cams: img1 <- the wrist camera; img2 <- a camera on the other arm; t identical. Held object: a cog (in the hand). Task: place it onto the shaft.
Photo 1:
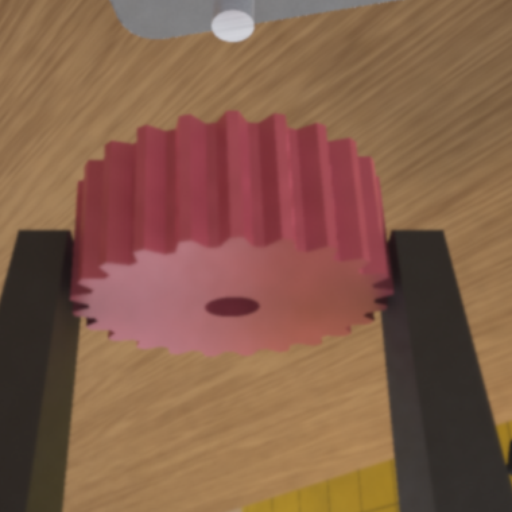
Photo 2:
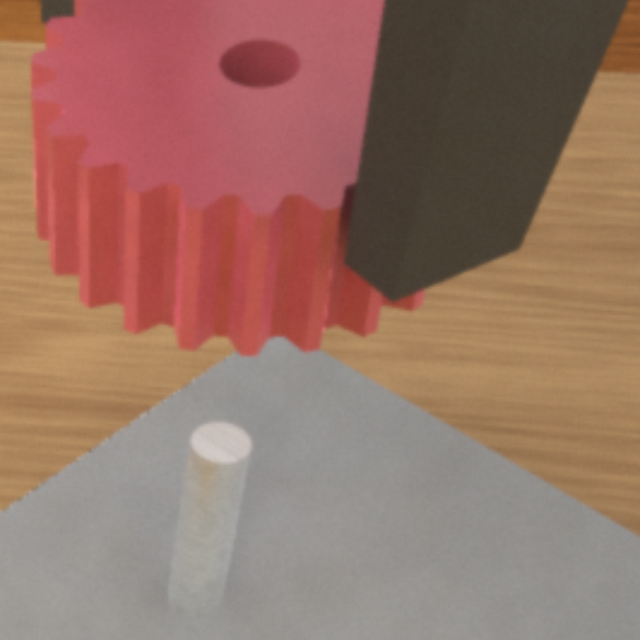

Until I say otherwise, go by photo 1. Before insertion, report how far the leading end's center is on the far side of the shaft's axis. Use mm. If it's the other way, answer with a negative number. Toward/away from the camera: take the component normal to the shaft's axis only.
1
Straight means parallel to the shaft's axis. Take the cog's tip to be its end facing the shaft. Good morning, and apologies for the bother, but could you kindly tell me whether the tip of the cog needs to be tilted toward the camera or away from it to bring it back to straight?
Away
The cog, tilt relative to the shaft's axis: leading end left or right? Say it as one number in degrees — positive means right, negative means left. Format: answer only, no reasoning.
-2
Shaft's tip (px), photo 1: (232, 26)
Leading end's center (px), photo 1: (228, 196)
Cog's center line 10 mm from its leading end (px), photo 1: (230, 254)
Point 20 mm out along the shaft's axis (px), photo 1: (233, 112)
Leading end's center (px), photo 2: (246, 206)
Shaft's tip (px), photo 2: (221, 442)
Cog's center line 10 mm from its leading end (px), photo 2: (253, 131)
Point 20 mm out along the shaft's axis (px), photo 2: (242, 317)
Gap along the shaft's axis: 36 mm
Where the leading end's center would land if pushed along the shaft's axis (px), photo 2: (208, 443)
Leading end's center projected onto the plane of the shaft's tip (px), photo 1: (229, 32)
